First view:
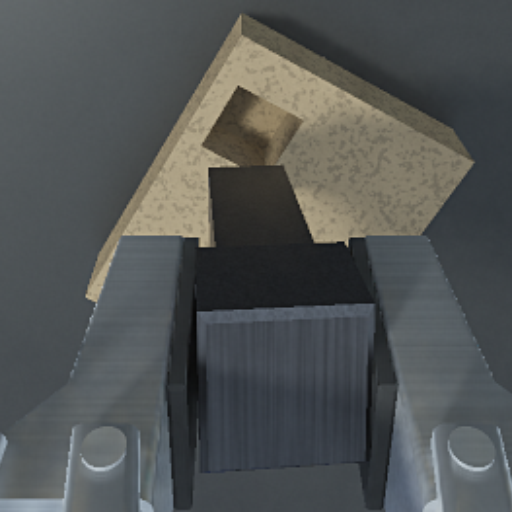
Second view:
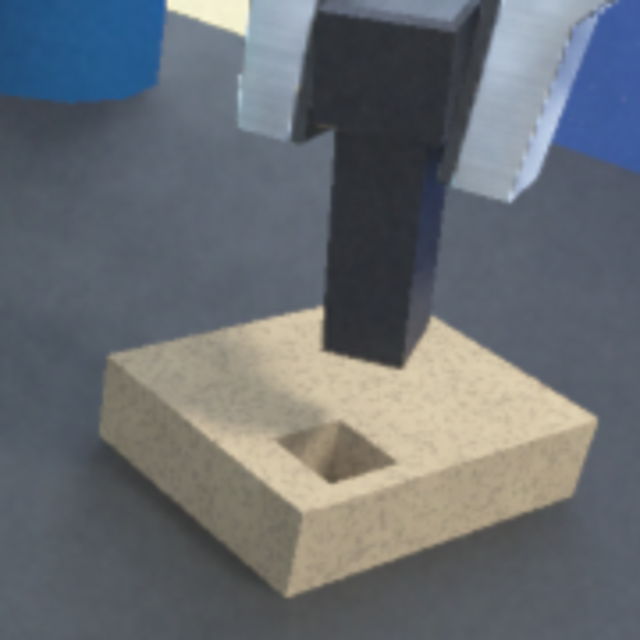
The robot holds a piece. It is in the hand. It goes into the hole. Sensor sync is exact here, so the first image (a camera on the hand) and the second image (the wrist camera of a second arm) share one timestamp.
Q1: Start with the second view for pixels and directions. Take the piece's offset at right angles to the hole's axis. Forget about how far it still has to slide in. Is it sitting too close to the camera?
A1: No
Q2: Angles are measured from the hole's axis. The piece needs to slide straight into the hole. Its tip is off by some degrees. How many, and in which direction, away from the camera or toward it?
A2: 7 degrees, away from the camera.
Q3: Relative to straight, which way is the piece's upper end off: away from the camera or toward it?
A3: Its upper end is off toward the camera.
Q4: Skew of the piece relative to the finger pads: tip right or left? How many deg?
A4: Right, 5 degrees
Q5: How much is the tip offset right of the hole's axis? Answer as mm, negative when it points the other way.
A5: 2.6
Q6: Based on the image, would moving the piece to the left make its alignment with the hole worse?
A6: No
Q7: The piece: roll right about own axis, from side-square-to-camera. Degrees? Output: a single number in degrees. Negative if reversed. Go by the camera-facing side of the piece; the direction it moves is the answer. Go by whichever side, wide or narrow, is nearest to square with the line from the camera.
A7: -16
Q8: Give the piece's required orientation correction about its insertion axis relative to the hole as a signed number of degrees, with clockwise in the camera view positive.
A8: 30°
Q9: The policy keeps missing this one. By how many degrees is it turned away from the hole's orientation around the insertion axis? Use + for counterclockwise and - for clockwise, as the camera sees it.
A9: 30°
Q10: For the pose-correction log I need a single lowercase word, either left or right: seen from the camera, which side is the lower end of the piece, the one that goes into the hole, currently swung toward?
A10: right
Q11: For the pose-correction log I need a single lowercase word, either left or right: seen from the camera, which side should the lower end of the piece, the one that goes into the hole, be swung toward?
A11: left
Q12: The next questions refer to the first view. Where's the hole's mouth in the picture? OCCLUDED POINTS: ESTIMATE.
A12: (252, 133)
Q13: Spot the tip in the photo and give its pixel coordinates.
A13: (245, 201)
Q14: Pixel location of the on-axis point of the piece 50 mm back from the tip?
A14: (276, 341)
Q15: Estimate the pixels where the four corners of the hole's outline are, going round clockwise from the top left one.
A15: (237, 85), (304, 120), (265, 179), (200, 146)
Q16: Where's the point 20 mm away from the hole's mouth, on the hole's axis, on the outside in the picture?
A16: (253, 175)
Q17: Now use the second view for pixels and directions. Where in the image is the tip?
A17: (375, 340)
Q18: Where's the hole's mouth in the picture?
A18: (335, 451)
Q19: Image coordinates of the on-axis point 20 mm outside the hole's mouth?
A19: (356, 353)
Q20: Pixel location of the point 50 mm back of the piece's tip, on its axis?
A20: (401, 61)
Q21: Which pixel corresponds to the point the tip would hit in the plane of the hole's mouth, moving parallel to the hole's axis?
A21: (352, 441)
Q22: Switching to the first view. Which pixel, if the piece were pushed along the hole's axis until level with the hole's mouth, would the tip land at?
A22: (245, 154)
